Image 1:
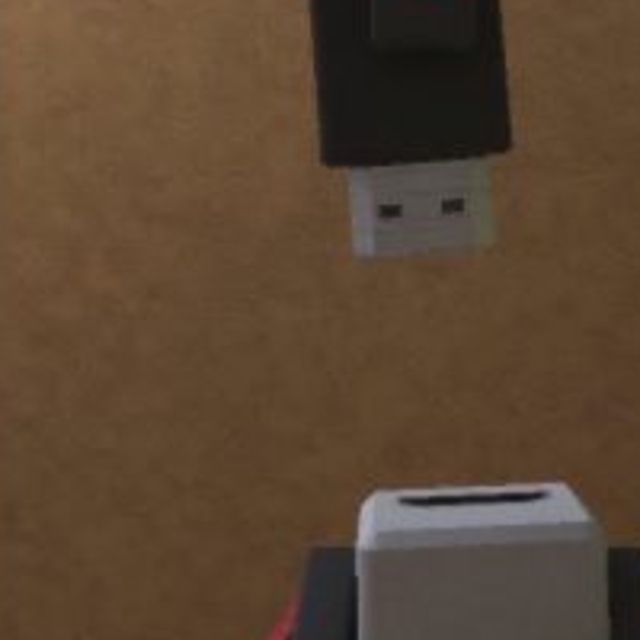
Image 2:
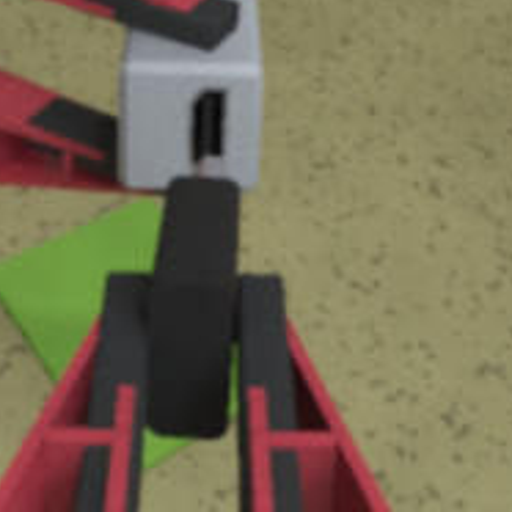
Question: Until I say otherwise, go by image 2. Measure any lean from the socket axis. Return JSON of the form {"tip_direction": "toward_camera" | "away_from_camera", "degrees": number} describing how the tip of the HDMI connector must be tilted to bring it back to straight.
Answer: {"tip_direction": "toward_camera", "degrees": 3}
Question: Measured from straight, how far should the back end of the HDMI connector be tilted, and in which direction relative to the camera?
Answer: 3°, away from the camera
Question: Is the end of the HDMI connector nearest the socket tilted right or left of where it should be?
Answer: right
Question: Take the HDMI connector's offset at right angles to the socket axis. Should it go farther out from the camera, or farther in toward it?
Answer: Farther out from the camera, 4.1 mm.
